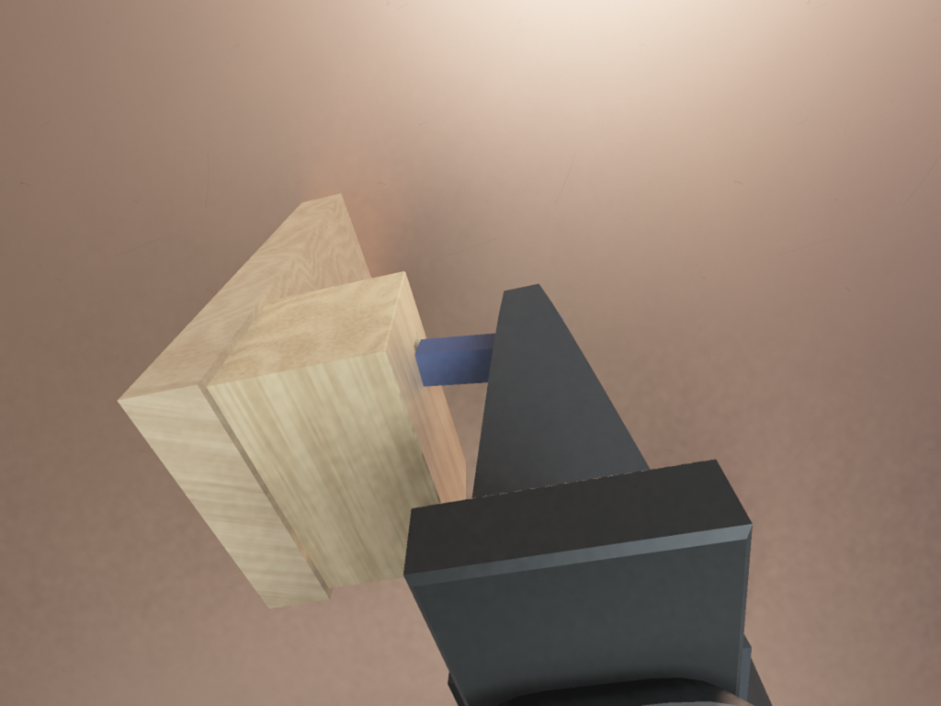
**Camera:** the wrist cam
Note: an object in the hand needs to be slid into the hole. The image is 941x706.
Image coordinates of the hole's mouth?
x=420, y=355
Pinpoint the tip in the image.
x=422, y=363
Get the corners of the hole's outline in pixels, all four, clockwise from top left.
x=416, y=331, x=426, y=363, x=424, y=378, x=413, y=346
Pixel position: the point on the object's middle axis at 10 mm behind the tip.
x=460, y=360
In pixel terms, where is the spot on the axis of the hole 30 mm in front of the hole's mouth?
x=534, y=332
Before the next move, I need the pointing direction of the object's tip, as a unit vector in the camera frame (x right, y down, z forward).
[-0.98, 0.07, 0.20]
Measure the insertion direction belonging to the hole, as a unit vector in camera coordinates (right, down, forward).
[-0.97, 0.19, 0.12]
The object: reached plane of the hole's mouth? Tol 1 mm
yes
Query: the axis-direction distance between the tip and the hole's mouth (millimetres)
0.9
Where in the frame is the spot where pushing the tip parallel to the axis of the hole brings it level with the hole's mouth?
x=418, y=363
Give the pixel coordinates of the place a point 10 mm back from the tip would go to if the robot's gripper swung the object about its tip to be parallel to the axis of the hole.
x=460, y=355
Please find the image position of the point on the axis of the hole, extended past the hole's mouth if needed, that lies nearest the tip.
x=423, y=354
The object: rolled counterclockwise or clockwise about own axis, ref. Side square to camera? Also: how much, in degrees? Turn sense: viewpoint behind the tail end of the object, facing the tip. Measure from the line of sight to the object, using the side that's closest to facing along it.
33° counterclockwise
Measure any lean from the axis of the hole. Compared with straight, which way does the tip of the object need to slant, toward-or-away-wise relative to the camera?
Toward the camera
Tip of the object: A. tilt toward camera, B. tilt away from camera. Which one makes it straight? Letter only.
A
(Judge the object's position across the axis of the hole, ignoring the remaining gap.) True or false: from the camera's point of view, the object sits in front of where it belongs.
True
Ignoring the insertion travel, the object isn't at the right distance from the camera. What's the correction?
Move it farther from the camera.
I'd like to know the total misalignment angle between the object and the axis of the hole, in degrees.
8
